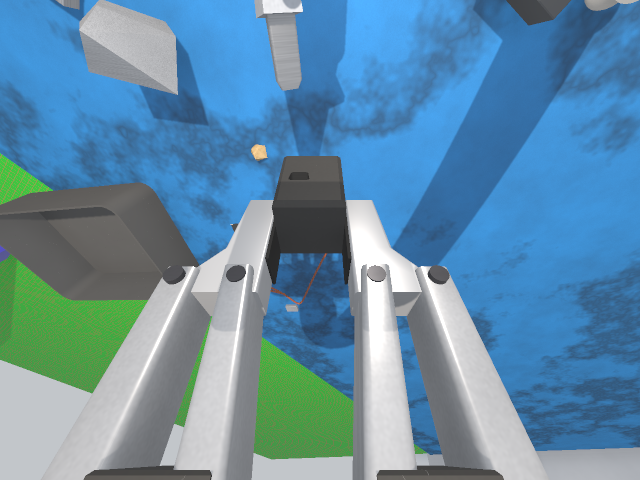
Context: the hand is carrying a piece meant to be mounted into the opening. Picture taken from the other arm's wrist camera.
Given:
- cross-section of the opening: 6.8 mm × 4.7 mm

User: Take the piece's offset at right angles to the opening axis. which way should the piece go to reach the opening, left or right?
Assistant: right
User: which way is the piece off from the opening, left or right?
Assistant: left
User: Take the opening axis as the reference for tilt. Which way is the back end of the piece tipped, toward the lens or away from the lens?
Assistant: Away from the lens
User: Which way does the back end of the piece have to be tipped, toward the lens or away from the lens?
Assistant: Toward the lens
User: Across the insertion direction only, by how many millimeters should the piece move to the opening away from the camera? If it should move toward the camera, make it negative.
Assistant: -1.5 mm
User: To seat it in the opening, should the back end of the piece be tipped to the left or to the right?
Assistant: right
